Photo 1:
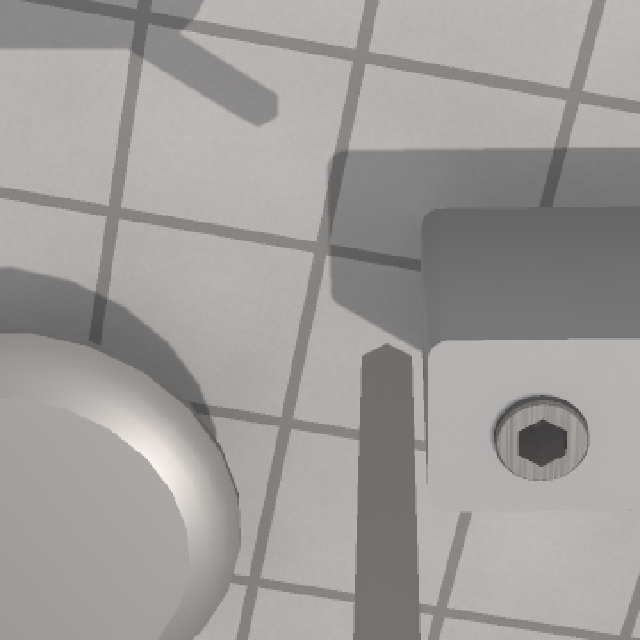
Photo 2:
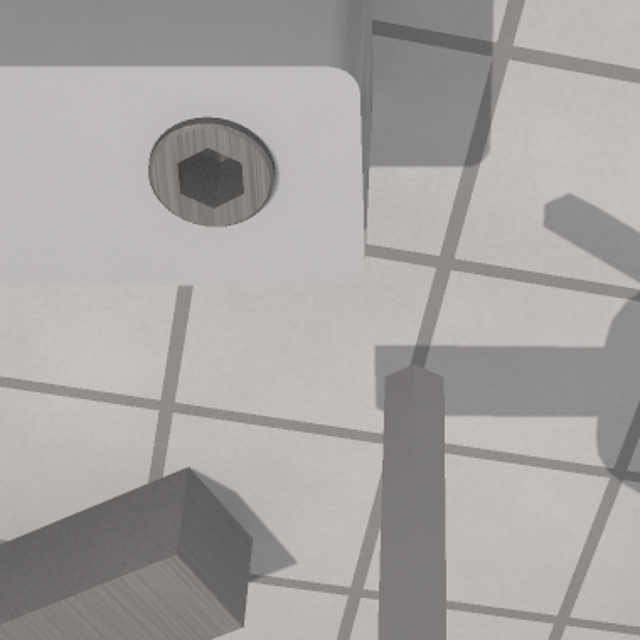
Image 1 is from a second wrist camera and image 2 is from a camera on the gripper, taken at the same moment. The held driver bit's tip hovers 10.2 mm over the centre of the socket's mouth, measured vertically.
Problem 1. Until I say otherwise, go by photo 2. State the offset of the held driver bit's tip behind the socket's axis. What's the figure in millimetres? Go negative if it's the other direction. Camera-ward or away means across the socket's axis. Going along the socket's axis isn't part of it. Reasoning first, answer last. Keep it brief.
Photo 2: tip at (414, 386), socket at (211, 178)
Photo 1: tip at (386, 366), socket at (542, 443)
Let g be the gap along the axis, d the offset away from photo 2's camera, and s the offset to the right in photo 2
s ≈ 22.0 mm
In photo 2 it looks 17.5 mm out along the axis: 0.58 g + 0.81 d - 0.08 s = 17.5
In photo 1 it looks -11.3 mm out along the axis: 0.6 g - 0.77 d - 0.21 s = -11.3
Solving: g = 10.1 mm, d = 16.5 mm
Final answer: +16.5
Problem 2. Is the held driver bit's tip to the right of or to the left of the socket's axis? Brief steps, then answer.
Tip at (414, 386), socket at (211, 178)
Gap along the axis ≈ 10.2 mm
Pushed straight in, it lands at (414, 323)
Its miss has a component of 214.4 px to the right
Scale that way ≈ 9.73 px/mm
Offset = 214.4 / 9.73 = 22.0 mm
Final answer: right
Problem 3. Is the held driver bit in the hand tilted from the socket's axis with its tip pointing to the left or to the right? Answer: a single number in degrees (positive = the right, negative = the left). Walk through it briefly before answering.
Tip at (414, 386)
30 mm back along its center line: (412, 610)
If it were straight, that would be at (412, 610)
The difference has a component of 0.0 px to the left
At about 11.16 px/mm, that's 0.0 / 11.16 = 0.0 mm
Its rear end leans asin(0.0 / 30) = 0° that way
Final answer: 0
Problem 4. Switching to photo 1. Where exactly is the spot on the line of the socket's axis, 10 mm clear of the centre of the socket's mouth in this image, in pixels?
(550, 493)
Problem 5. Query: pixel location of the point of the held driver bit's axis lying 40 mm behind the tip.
(386, 616)
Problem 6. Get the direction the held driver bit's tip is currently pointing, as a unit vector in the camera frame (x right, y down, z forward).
[0.00, -0.32, 0.95]
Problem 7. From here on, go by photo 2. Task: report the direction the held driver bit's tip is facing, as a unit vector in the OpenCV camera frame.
[-0.01, -0.64, 0.77]
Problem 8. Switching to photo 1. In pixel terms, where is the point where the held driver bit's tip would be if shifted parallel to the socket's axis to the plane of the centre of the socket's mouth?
(386, 320)
